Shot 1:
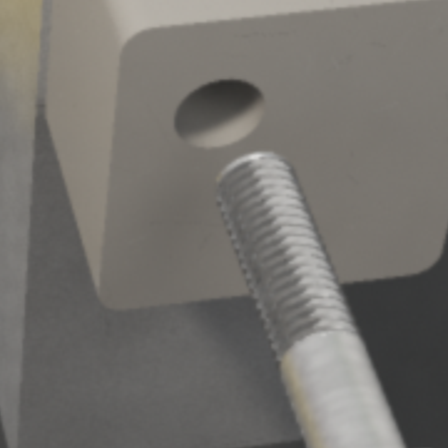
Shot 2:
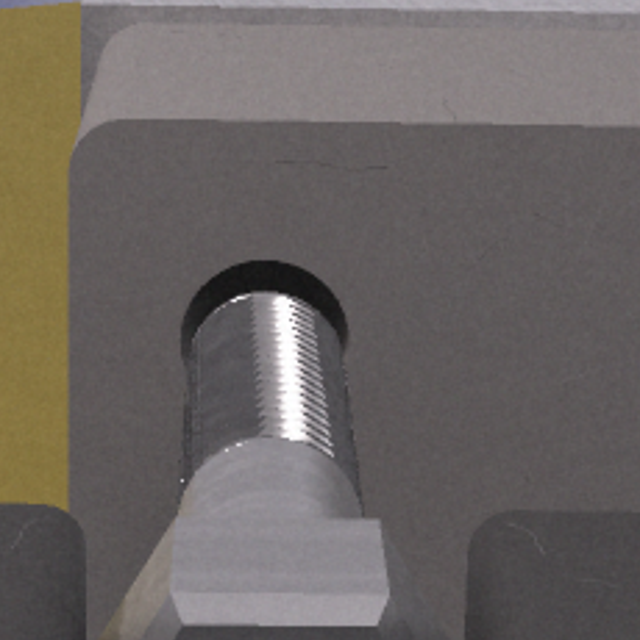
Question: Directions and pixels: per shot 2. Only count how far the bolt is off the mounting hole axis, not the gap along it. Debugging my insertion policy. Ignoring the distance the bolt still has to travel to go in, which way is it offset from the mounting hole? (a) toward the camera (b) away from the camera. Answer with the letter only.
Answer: a
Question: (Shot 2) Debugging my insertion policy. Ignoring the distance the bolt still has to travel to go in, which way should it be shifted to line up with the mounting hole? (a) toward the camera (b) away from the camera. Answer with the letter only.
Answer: b
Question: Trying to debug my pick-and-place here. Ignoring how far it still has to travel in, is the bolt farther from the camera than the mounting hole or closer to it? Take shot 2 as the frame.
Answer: Closer
